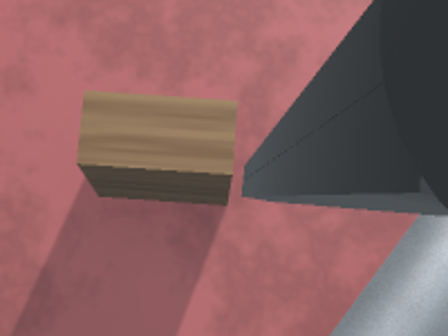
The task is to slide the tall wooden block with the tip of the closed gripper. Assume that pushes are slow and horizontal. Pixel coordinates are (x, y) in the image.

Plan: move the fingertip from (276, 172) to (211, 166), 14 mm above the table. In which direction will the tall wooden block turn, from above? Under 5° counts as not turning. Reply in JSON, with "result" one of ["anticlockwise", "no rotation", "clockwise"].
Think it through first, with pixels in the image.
In the image, it goes mostly left.
The center of mass is at (161, 153). Projected to the push's height, it's at (164, 164).
The push's line passes through the center of mass.
Pushing left, through the center of mass, slides it with almost no turn.
Answer: {"result": "no rotation"}
